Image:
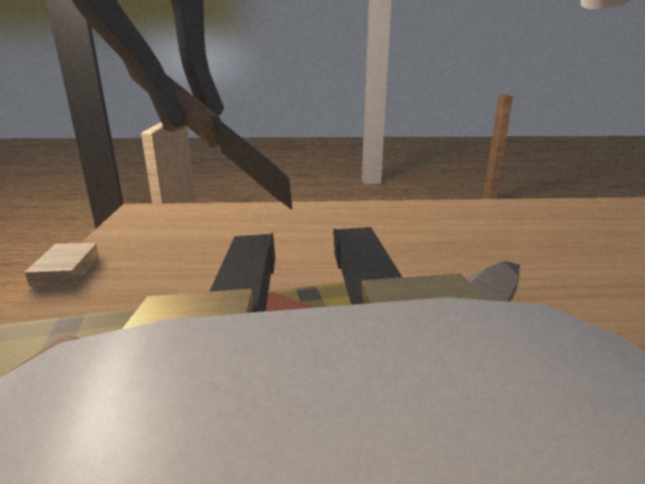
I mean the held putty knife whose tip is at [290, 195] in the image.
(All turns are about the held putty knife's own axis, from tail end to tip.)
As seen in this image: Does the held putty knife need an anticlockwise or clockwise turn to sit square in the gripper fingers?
clockwise
